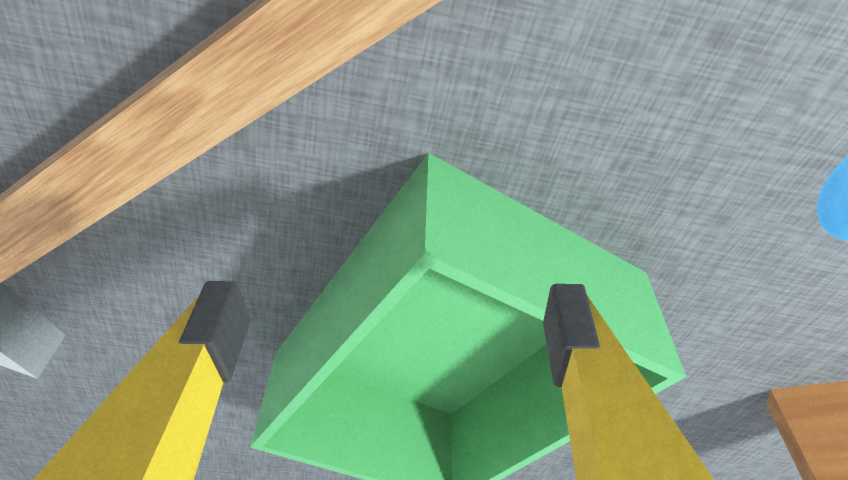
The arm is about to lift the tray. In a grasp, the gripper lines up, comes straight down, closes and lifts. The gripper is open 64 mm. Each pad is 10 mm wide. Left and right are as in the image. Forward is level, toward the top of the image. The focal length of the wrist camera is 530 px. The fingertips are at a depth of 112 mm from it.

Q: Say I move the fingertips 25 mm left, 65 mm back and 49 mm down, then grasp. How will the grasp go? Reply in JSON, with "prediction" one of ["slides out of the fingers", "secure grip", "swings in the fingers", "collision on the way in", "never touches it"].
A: {"prediction": "secure grip"}

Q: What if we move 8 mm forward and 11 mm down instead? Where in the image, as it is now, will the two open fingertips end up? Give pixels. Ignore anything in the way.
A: (250, 239) and (546, 240)

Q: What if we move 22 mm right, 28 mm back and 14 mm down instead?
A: (364, 329) and (606, 332)

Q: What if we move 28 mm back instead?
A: (273, 374) and (529, 377)
